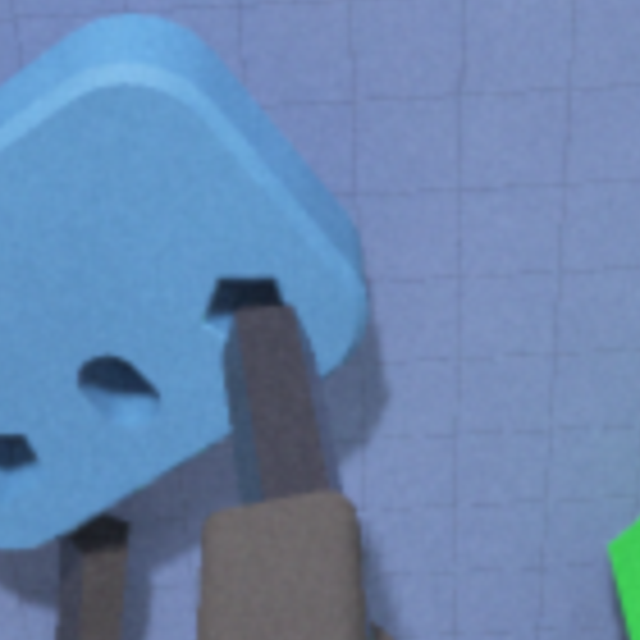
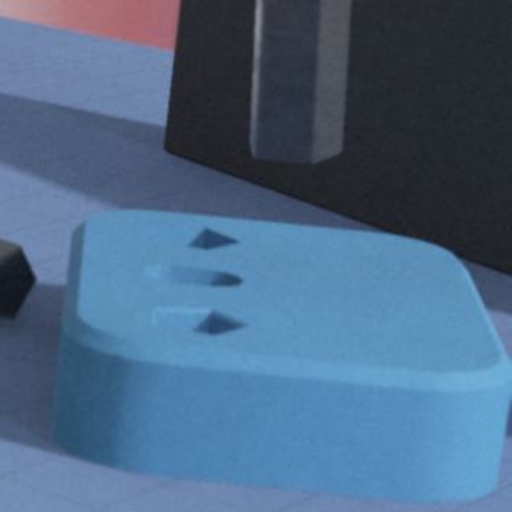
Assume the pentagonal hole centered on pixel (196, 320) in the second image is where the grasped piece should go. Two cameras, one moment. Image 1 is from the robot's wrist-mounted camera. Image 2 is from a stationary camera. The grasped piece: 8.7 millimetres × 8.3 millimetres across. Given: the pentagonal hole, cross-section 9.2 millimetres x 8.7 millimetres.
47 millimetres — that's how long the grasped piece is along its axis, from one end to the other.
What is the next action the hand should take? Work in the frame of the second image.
Tilt the grasped piece's rear end 4° right and 4° to the far side, pivoting on its leading end. Roll it 2° clockwise, as seen from its rear end. Move the grasped piece 0.007 m left and 0.007 m to the far side. Then guide it straight in.
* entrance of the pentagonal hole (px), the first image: (247, 311)
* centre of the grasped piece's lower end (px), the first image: (266, 339)
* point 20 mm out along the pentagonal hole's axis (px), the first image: (247, 428)
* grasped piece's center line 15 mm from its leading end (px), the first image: (284, 443)
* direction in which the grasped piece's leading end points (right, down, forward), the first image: [-0.11, -0.63, 0.77]
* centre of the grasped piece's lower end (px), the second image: (292, 151)
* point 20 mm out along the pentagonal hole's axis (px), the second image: (220, 118)
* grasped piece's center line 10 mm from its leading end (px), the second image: (297, 45)
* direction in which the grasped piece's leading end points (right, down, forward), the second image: [0.00, 0.93, 0.36]
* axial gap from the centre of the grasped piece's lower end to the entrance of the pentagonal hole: 0.019 m
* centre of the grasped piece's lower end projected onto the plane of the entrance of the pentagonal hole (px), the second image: (267, 347)
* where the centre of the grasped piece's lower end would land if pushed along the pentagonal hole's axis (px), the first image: (264, 232)

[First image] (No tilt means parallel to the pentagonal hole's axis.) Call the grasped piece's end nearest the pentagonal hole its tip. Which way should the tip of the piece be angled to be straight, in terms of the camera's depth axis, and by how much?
Away from the camera, 2°

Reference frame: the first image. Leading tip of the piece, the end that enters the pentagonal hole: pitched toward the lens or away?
Toward the lens

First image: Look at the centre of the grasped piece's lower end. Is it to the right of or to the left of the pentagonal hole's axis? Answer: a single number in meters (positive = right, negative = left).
0.002

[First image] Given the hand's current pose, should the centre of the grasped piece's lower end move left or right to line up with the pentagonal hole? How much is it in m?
left, 0.002 m
